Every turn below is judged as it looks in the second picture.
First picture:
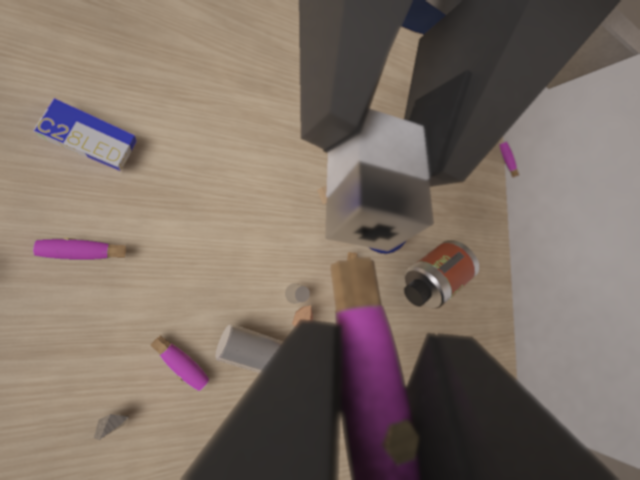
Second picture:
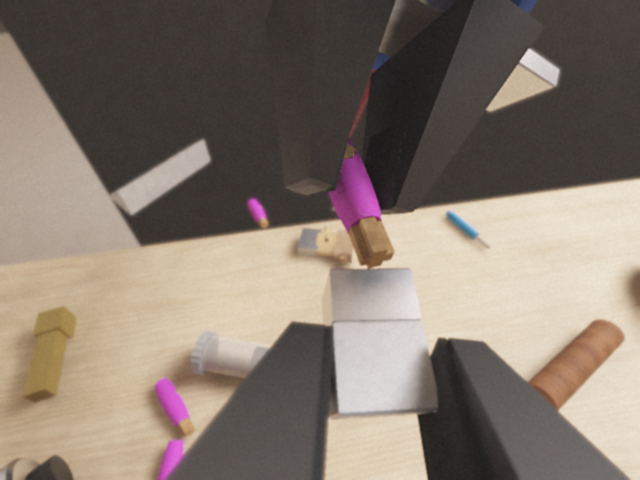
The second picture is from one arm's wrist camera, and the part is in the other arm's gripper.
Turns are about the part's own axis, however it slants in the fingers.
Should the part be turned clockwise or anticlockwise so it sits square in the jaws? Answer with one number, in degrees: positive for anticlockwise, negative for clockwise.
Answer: -25
